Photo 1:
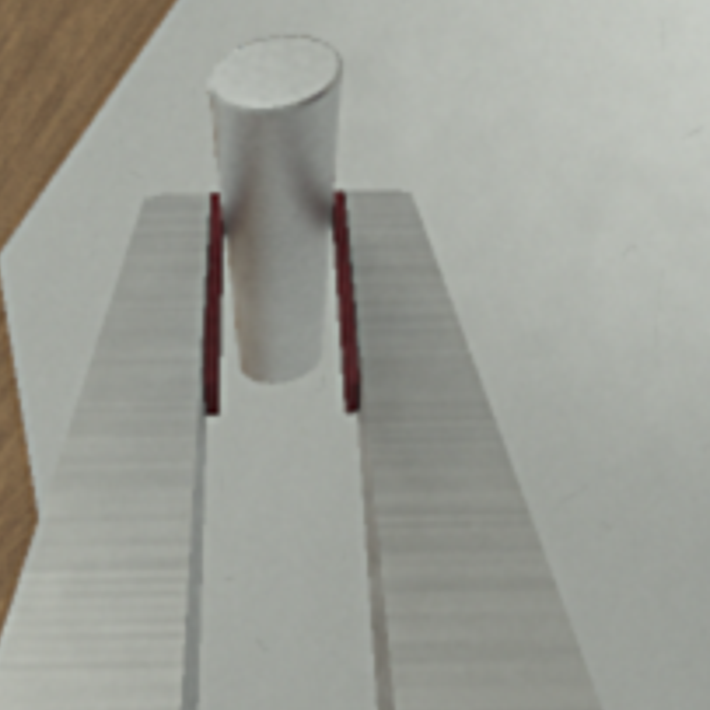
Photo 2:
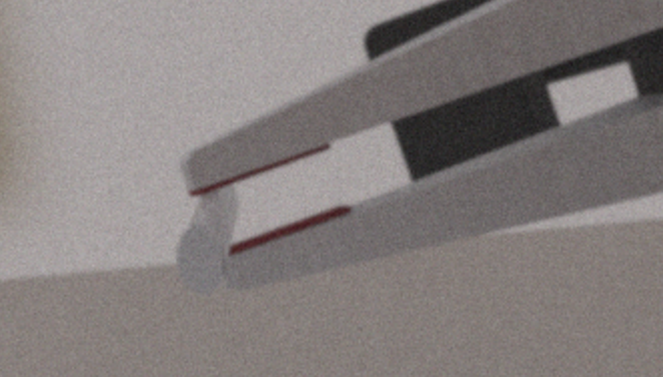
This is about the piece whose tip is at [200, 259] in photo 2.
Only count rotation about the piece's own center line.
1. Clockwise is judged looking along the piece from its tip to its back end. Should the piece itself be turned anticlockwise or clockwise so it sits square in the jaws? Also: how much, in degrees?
13 deg anticlockwise
